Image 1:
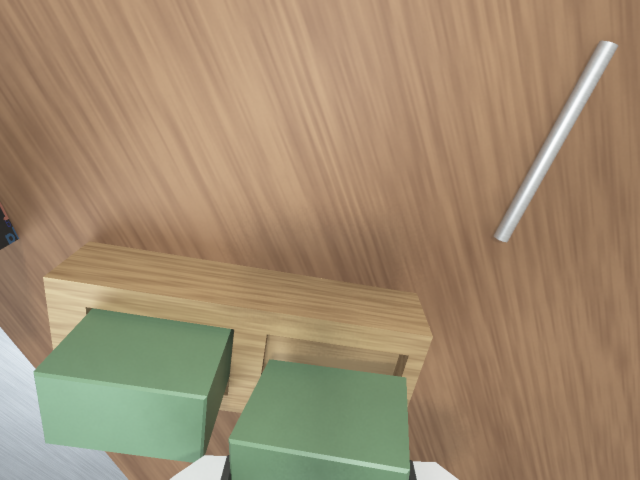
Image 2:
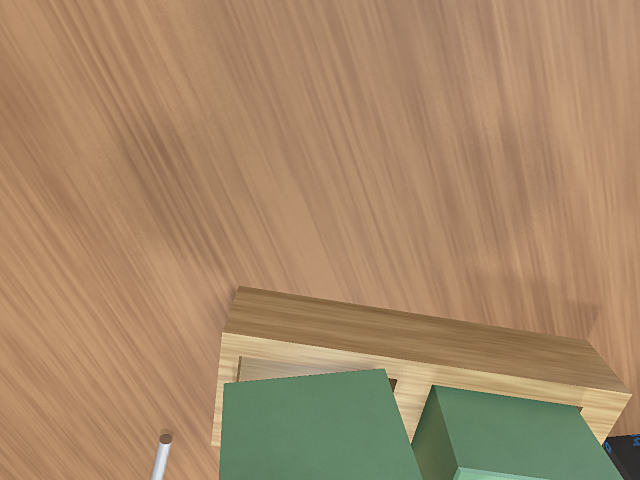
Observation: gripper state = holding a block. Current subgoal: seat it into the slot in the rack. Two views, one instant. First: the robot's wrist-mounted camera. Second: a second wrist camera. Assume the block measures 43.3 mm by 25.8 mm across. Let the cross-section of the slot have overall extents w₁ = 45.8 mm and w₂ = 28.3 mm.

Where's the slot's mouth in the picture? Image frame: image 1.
x=330, y=378
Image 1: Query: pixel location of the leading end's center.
x=334, y=400
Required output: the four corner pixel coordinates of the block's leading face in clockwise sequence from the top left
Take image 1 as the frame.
x=272, y=360, x=403, y=377, x=396, y=441, x=272, y=421
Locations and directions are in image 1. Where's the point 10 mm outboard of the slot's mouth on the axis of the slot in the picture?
x=330, y=402
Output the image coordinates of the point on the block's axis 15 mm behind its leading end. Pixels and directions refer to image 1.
x=327, y=435
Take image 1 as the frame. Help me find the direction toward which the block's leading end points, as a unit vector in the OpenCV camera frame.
[0.18, -0.30, 0.94]
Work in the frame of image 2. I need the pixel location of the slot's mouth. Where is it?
x=311, y=404
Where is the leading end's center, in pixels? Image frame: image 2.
x=305, y=405
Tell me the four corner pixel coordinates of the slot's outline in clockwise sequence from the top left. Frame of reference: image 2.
x=239, y=355, x=397, y=379, x=376, y=448, x=230, y=428
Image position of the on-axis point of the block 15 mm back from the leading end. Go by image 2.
x=312, y=454
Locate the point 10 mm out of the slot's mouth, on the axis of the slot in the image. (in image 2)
x=309, y=431
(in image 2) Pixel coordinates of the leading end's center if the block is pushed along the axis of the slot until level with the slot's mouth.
x=306, y=392
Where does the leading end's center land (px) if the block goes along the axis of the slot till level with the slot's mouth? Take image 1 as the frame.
x=334, y=389
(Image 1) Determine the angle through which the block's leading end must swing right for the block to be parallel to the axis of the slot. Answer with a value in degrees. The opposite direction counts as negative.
-9
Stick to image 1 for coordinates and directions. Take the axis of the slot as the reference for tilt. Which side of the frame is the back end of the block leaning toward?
Left
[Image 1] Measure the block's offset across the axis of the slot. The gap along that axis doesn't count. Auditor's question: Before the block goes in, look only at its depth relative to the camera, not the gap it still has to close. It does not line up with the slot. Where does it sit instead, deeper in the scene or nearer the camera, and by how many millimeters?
Deeper in the scene, 4.6 mm
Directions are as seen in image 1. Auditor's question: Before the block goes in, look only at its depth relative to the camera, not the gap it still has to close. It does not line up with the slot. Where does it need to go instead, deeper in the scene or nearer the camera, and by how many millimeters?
Nearer the camera, 4.6 mm
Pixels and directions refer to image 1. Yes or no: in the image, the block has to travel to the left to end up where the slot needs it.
Yes
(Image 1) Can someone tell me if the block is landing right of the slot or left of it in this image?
It's landing right of it.
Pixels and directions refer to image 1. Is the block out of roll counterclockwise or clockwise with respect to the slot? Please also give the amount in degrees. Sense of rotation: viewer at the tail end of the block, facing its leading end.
9° counterclockwise
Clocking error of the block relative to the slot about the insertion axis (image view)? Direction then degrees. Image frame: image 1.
CCW 9 deg
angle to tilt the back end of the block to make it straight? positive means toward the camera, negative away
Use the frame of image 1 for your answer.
-7°
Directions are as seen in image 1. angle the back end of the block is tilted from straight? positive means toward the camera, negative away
+7°
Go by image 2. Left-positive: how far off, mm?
1.7 mm
